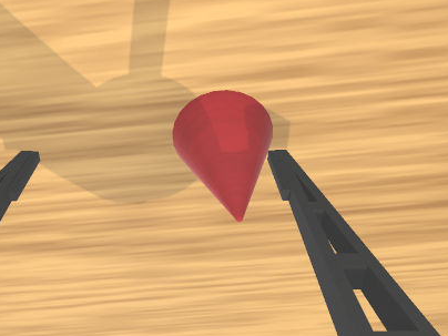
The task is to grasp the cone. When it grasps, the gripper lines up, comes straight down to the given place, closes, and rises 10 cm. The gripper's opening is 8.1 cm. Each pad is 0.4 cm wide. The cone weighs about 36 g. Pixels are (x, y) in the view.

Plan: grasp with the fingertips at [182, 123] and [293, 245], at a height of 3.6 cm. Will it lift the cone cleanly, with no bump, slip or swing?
Yes.
